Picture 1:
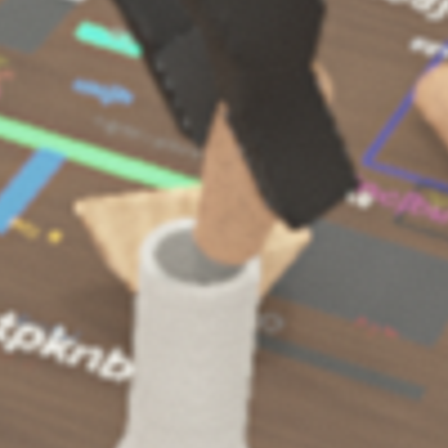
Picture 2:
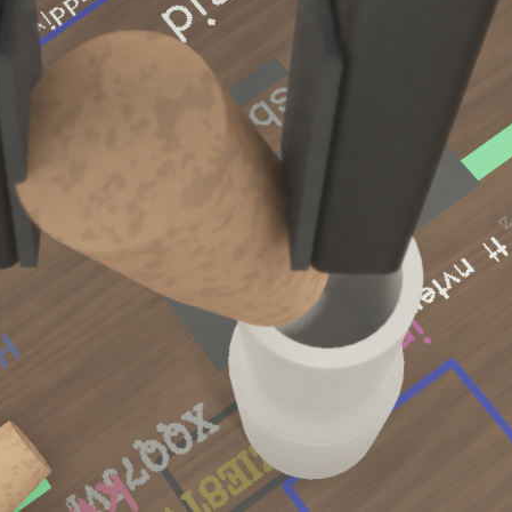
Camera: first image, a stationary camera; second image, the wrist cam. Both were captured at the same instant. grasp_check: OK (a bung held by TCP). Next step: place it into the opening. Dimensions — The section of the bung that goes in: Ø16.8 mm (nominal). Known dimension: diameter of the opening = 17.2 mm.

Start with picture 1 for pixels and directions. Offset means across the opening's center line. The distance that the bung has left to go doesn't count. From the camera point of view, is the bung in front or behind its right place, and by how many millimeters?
In front, 4 mm
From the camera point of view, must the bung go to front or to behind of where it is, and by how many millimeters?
To behind, 4 mm
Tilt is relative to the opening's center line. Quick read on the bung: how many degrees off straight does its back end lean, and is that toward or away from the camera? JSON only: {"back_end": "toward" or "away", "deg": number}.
{"back_end": "toward", "deg": 13}
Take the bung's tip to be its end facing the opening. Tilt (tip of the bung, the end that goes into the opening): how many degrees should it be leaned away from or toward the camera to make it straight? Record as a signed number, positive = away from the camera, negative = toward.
-13°
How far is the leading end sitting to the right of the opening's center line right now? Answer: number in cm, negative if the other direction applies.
0.5
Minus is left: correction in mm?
-5 mm
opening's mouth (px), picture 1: (200, 255)
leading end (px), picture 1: (228, 235)
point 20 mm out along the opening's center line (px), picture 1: (208, 166)
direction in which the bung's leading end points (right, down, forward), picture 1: [-0.18, 0.64, 0.75]
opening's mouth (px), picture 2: (325, 274)
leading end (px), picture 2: (269, 267)
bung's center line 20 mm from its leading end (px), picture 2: (207, 215)
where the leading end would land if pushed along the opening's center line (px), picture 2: (270, 287)
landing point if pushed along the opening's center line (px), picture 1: (225, 273)
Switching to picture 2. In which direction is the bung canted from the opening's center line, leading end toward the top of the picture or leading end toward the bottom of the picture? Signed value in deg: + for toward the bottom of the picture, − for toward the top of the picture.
0
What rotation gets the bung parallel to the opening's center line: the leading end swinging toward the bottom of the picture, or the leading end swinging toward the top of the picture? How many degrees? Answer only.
0°
